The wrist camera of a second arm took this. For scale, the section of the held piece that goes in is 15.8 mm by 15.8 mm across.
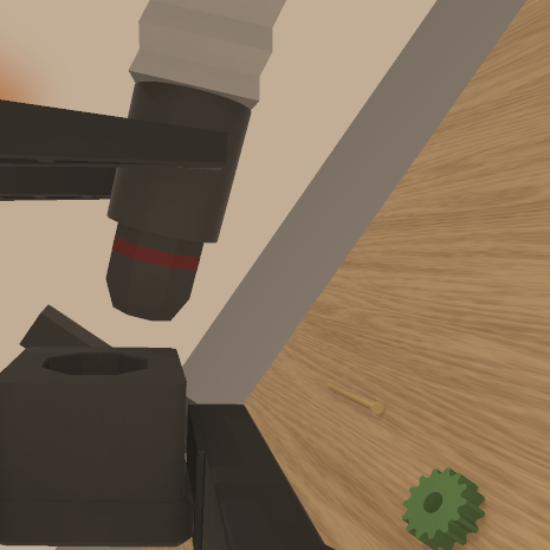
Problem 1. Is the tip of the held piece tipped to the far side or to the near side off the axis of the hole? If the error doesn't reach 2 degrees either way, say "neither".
far side
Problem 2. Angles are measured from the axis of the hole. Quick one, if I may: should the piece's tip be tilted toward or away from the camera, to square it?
Toward
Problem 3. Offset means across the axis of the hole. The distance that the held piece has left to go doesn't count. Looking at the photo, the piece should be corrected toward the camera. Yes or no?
Yes
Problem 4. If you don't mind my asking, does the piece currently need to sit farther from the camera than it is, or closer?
closer
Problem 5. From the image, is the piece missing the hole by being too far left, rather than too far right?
No
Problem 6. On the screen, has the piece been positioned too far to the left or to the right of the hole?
It has been positioned too far to the right.
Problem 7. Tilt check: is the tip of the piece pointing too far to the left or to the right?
left
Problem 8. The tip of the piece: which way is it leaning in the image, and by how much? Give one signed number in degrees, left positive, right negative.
12°
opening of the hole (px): (96, 362)
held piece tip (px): (142, 311)
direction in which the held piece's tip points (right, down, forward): [-0.22, 0.94, 0.24]
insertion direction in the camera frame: [-0.01, 0.99, 0.13]
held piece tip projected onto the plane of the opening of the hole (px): (142, 345)
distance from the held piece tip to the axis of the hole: 18 mm
